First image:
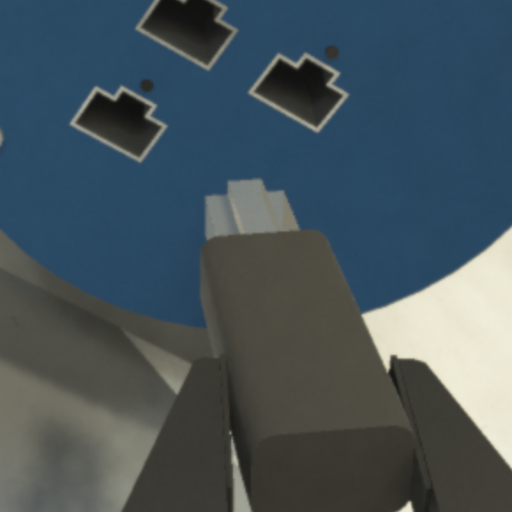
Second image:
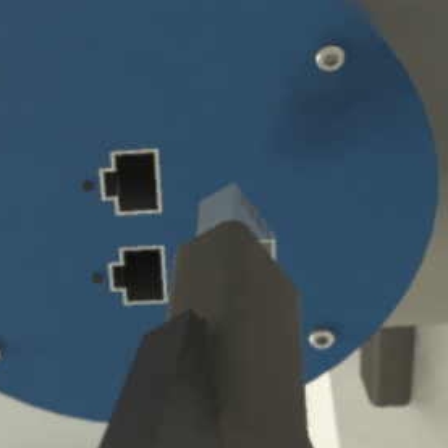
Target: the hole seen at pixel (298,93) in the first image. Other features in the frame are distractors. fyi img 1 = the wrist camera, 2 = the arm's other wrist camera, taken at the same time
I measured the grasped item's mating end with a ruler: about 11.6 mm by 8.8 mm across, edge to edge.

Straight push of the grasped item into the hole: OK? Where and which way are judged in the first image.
No. Swing the grasped item's tail end 7° left and 4° farther from the camera, pivoting on its leading end. Turn it 33° clockwise, as seen from its tail end. Shift the grasped item 11 mm right and 12 mm closer to the camera. Then push it straight in.
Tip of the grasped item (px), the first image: (244, 211)
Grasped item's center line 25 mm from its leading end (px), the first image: (278, 314)
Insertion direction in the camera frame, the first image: [0.04, -0.46, 0.89]
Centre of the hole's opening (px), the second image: (136, 182)
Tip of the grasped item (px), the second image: (237, 217)
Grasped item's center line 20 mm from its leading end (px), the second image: (236, 294)
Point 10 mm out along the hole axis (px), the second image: (138, 216)
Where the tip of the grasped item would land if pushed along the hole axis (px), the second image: (229, 176)
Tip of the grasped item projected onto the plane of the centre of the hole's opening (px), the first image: (239, 167)

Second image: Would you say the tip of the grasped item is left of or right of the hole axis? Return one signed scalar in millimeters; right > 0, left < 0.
16

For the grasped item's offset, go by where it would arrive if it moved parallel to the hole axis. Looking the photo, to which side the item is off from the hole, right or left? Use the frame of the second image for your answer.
Right

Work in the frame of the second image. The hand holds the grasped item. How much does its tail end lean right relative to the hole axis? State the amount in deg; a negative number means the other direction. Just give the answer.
-7

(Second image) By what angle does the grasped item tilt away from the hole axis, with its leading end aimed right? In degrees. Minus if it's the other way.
7

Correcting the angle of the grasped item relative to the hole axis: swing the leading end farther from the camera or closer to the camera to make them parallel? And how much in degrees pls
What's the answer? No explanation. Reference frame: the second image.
3° closer
